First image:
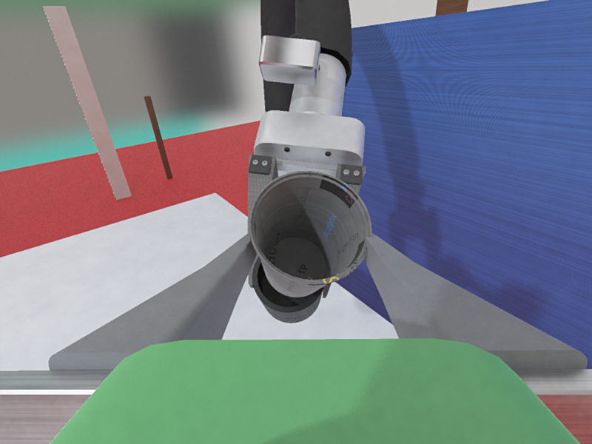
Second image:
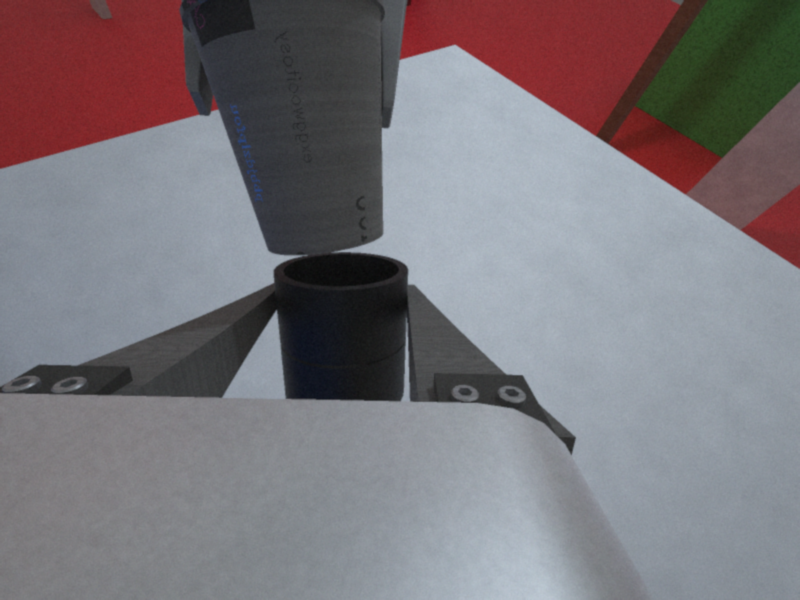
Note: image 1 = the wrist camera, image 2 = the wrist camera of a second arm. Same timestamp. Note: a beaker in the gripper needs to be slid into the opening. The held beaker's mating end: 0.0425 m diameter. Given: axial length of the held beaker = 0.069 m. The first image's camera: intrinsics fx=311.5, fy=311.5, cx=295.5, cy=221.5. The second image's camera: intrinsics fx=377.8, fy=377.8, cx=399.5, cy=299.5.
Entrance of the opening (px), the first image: x=288, y=274
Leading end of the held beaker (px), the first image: x=296, y=265
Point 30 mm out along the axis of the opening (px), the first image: x=286, y=261
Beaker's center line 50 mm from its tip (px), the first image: x=305, y=237
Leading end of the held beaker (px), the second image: x=326, y=239
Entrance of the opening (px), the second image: x=342, y=268
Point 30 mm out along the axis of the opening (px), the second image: x=340, y=188
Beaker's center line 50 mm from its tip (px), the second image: x=300, y=87
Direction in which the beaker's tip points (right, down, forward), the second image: [0.10, 0.92, 0.37]
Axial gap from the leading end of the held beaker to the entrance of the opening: 12.1 mm
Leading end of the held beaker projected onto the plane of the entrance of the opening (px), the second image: x=328, y=270
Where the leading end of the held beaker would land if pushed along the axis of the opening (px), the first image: x=296, y=270
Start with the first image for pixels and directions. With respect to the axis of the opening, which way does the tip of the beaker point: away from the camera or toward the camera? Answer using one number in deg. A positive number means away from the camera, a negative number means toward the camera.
1
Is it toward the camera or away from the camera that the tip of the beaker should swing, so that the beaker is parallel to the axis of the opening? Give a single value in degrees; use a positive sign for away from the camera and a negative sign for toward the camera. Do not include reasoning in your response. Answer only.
-1
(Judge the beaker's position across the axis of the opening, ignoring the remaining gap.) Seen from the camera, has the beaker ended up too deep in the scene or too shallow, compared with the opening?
Too deep
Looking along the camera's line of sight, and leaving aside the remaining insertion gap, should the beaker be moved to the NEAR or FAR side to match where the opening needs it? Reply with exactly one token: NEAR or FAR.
NEAR
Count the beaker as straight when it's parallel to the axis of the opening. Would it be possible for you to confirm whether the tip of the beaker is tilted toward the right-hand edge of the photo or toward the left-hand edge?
It is tilted toward the left-hand edge.
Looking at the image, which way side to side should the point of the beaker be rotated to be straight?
Right
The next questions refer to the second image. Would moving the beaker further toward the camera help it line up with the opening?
No
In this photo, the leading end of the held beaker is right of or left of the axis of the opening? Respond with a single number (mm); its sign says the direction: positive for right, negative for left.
-5.6
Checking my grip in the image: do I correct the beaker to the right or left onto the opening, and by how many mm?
Right, 5.6 mm
